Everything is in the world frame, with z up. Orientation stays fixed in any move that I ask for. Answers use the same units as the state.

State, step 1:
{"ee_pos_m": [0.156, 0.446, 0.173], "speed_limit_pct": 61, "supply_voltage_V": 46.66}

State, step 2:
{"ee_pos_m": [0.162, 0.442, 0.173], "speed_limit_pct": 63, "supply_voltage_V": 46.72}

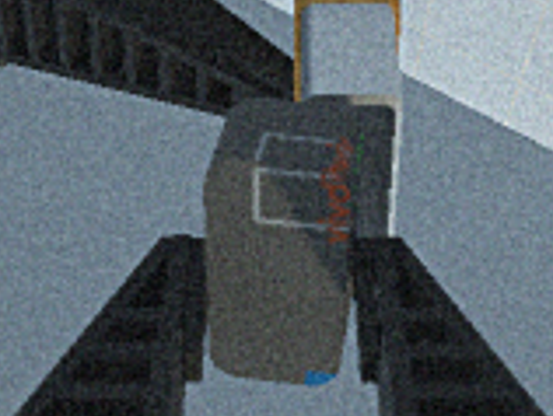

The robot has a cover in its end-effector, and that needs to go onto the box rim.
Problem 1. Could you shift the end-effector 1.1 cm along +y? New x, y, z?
[0.162, 0.453, 0.173]
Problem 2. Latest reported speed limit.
63%
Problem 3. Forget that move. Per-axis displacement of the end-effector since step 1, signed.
[0.006, -0.004, 0.000]
